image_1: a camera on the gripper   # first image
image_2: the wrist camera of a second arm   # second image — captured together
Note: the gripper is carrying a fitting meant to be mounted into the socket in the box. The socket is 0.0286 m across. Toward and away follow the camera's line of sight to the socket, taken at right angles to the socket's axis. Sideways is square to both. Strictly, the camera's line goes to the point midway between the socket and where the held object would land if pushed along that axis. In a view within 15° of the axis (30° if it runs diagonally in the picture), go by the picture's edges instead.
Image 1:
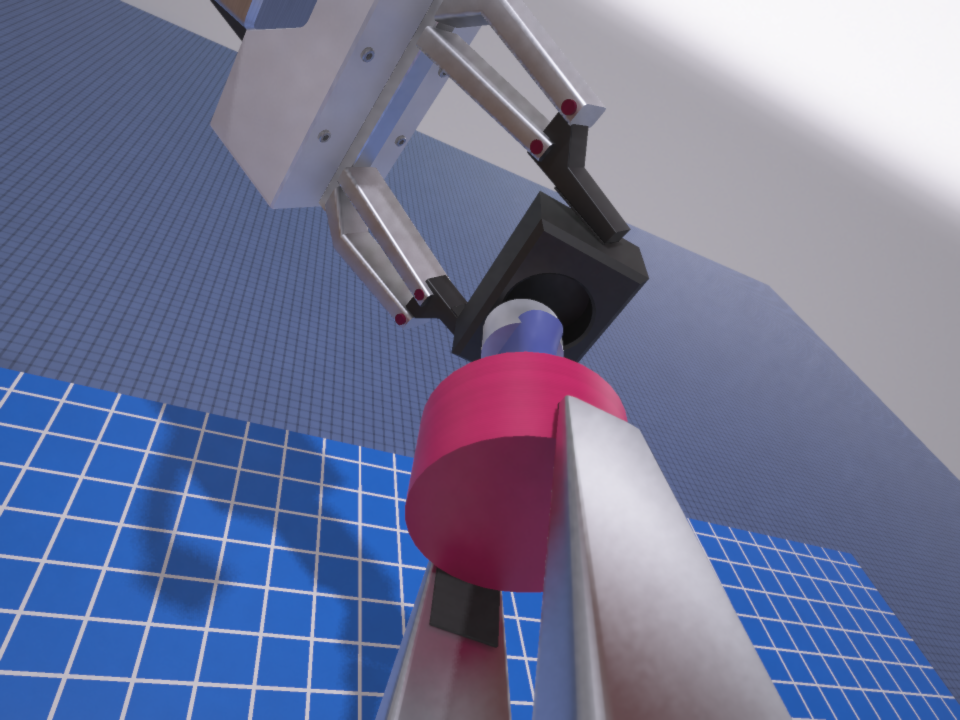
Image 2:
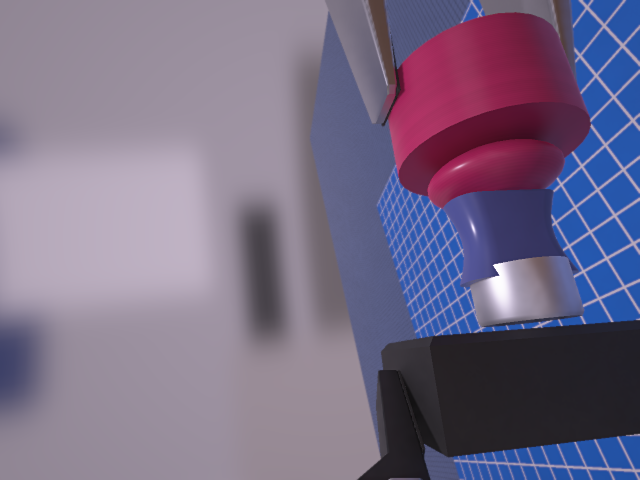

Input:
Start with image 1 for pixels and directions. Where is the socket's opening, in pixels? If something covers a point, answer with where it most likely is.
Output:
(547, 314)
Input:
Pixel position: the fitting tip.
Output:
(521, 330)
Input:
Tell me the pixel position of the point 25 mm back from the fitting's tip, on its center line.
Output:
(522, 378)
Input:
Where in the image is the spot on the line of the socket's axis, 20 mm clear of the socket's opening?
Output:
(549, 352)
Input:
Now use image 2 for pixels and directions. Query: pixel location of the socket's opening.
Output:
(492, 333)
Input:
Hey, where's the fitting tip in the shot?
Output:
(529, 321)
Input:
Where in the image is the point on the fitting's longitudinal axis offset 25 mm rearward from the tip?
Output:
(505, 232)
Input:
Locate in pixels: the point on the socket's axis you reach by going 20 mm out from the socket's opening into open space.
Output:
(477, 262)
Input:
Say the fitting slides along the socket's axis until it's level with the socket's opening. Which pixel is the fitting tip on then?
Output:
(531, 329)
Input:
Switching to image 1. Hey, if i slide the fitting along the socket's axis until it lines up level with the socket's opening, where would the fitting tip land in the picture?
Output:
(521, 326)
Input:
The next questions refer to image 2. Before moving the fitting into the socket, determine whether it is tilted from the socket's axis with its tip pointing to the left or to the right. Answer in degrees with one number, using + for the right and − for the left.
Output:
1
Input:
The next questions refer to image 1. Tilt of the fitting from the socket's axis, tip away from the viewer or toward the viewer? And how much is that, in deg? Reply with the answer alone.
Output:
1 degree away
